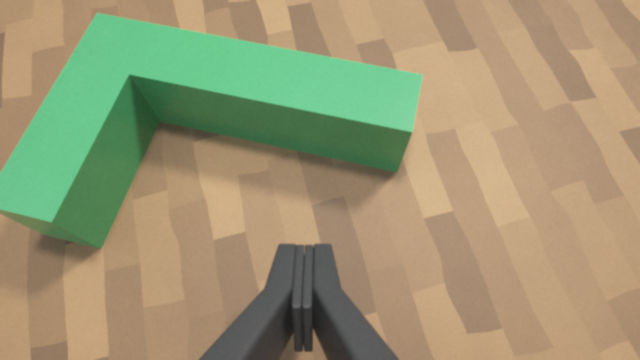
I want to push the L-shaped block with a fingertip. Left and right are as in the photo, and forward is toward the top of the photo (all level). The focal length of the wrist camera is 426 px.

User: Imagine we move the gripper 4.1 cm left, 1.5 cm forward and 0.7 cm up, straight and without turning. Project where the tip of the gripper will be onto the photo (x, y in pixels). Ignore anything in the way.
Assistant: (153, 205)

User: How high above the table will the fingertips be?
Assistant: 2.8 cm

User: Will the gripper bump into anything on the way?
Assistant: No.

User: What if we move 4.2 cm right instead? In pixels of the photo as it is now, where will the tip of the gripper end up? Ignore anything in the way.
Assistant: (460, 265)

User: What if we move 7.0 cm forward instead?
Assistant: (308, 60)
